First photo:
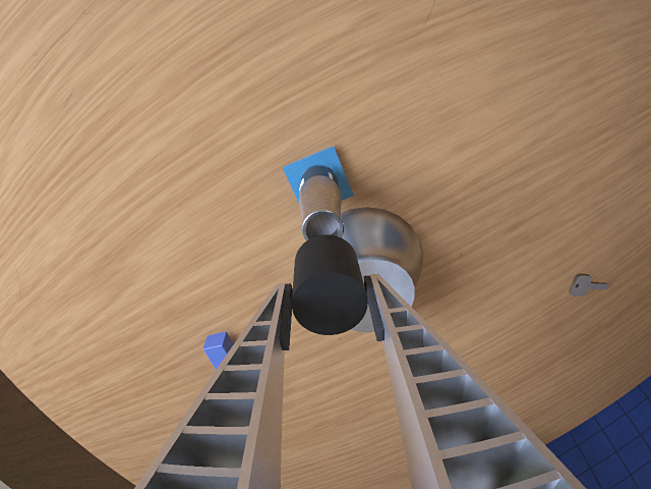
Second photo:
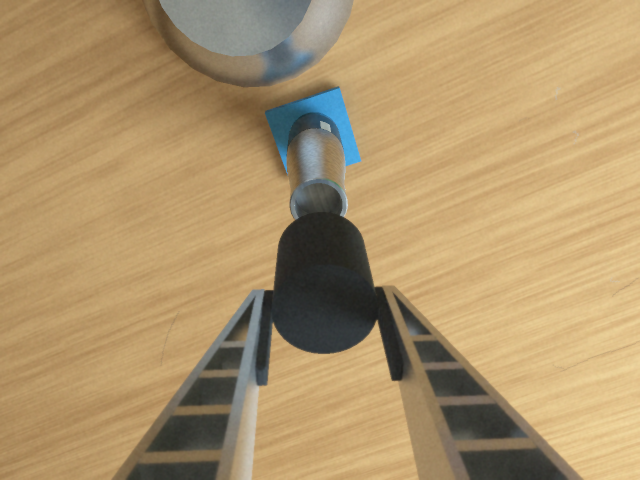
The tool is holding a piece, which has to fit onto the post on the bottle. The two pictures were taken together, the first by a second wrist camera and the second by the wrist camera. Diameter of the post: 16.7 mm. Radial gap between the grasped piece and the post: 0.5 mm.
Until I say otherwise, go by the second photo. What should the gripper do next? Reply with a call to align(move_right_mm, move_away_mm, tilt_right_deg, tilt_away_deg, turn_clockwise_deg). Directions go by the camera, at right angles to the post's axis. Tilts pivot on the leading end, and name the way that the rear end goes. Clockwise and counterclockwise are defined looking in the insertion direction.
align(0.1, 0.0, 0, 0, 0)
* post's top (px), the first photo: (322, 230)
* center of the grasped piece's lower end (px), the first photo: (326, 263)
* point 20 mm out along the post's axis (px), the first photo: (324, 252)
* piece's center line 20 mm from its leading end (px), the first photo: (329, 296)
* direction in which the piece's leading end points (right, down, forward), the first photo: [-0.04, -0.42, 0.91]
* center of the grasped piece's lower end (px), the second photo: (321, 251)
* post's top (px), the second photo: (318, 205)
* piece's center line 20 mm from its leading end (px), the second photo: (324, 298)
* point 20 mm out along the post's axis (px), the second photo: (320, 236)
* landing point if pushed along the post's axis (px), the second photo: (318, 205)
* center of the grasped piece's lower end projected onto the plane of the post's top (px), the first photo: (323, 230)
